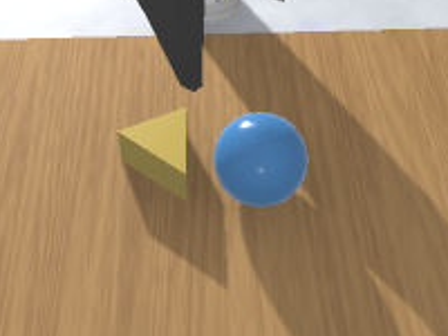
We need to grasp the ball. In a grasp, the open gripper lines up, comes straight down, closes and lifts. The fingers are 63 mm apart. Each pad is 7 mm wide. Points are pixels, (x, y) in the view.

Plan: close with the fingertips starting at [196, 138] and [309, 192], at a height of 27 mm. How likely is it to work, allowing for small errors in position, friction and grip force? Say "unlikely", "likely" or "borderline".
likely
